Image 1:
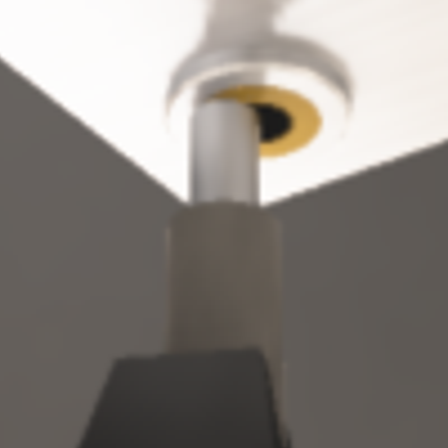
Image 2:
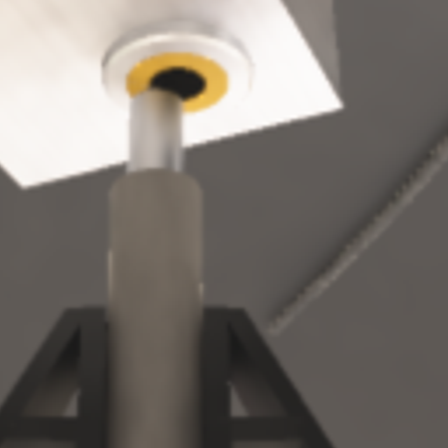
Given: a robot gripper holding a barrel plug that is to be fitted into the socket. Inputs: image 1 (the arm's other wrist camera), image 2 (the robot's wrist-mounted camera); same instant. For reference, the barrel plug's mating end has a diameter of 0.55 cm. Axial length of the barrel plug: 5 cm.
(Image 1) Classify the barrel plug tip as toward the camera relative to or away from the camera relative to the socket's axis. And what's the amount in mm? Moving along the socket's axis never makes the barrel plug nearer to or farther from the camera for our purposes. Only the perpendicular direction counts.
Toward, 1.7 mm
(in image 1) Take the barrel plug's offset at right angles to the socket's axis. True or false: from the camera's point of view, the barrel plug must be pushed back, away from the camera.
True
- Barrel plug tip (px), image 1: [223, 112]
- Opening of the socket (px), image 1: [257, 123]
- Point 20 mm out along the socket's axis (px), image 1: [260, 345]
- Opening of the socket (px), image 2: [177, 84]
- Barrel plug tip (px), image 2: [156, 99]
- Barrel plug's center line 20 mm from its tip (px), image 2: [155, 275]
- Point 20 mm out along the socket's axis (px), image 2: [178, 261]
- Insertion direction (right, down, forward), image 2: [0.00, -0.86, 0.51]
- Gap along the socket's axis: 0.2 mm
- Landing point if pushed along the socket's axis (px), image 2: [156, 98]
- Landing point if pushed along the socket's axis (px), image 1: [223, 110]
